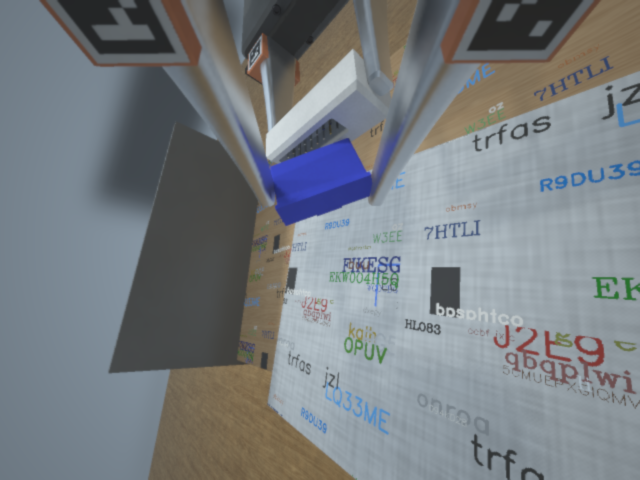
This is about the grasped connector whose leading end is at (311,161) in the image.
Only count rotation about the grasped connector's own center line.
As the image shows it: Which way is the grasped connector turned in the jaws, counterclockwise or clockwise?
counterclockwise
